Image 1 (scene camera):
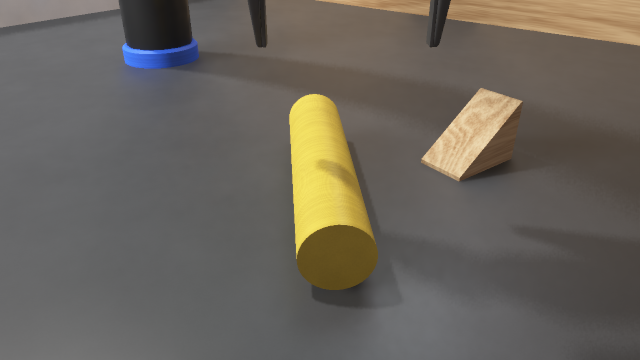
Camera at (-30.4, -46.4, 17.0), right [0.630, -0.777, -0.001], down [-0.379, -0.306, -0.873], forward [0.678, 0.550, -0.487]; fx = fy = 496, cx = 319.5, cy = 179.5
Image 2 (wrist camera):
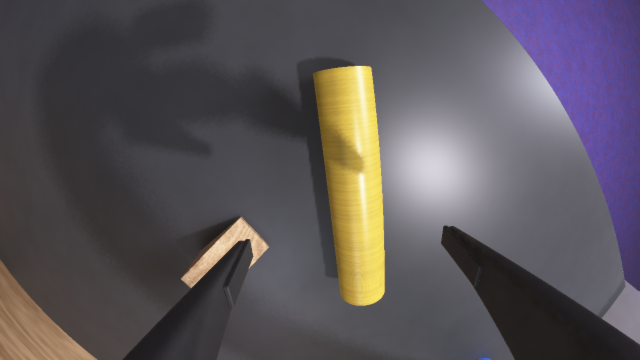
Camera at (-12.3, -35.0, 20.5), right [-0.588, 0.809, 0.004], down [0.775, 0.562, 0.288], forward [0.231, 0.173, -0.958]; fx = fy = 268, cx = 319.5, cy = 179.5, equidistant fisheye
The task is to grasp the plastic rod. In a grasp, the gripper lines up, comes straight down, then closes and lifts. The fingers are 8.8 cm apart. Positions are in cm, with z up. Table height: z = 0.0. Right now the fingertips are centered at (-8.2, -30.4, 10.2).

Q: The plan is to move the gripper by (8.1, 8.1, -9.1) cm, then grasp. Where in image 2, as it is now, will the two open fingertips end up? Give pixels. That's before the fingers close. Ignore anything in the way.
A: (305, 299) and (397, 292)

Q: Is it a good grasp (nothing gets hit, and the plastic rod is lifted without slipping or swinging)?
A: No.

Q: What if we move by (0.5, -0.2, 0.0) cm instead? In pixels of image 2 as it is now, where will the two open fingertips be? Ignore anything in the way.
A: (244, 252) and (432, 240)

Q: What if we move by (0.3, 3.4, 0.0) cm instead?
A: (309, 286) and (475, 267)

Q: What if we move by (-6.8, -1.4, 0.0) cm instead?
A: (314, 100) and (509, 102)

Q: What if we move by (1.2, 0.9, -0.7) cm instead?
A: (258, 266) and (430, 254)
